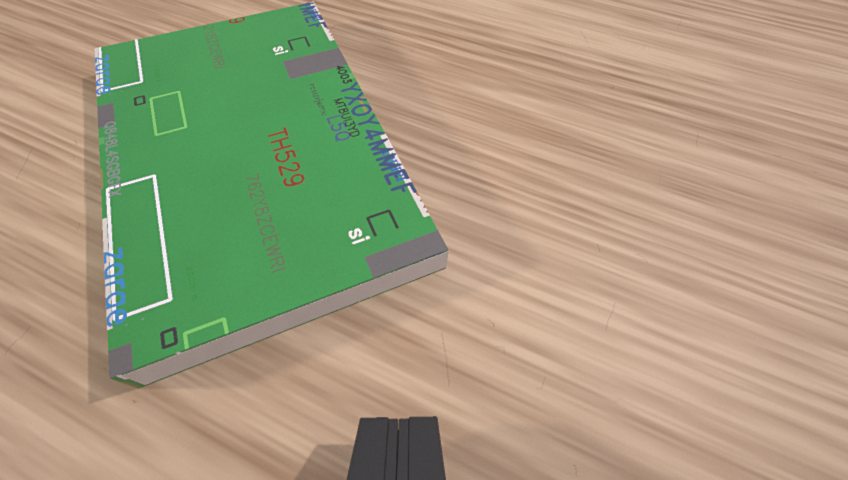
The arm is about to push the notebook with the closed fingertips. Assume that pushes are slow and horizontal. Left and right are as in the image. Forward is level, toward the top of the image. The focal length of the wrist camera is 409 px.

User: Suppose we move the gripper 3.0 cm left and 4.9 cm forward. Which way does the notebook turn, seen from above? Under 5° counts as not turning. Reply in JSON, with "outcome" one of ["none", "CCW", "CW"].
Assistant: {"outcome": "none"}
